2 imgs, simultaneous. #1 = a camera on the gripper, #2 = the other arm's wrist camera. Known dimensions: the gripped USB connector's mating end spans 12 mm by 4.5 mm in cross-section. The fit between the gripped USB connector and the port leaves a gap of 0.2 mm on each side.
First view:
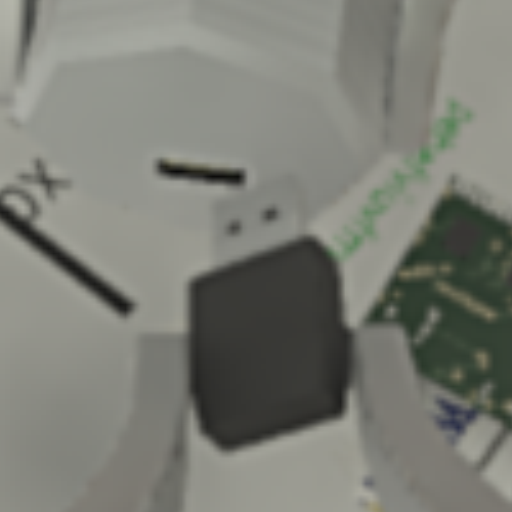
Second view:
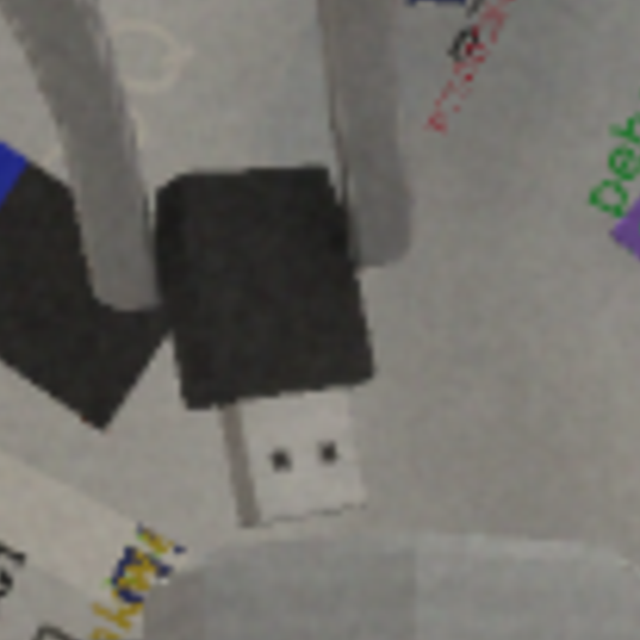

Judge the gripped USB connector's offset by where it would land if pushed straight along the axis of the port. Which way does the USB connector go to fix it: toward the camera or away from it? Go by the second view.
Away from the camera, 5.2 mm.

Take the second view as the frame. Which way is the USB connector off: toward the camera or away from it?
Toward the camera, 5.2 mm.

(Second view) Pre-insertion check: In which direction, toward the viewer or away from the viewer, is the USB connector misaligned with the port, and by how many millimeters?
Toward the viewer, 5.2 mm

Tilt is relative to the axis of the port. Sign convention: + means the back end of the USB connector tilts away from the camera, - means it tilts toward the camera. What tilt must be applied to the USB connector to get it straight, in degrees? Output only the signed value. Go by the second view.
+10

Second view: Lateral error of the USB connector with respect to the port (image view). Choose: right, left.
Left

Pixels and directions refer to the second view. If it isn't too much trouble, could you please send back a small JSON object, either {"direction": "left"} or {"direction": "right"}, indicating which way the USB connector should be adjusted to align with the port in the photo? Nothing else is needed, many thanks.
{"direction": "right"}

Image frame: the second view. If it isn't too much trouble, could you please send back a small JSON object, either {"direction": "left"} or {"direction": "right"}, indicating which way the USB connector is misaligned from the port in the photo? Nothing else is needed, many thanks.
{"direction": "left"}

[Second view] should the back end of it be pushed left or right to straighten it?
right
